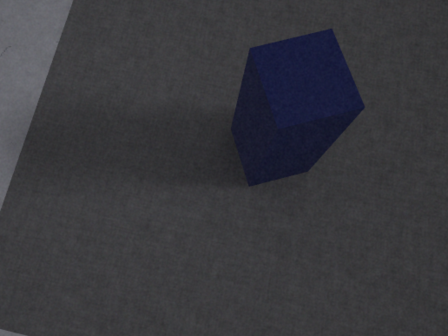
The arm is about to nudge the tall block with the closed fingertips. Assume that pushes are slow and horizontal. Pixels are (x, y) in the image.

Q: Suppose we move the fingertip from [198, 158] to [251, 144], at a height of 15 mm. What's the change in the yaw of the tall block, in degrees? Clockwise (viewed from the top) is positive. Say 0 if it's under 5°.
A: 0
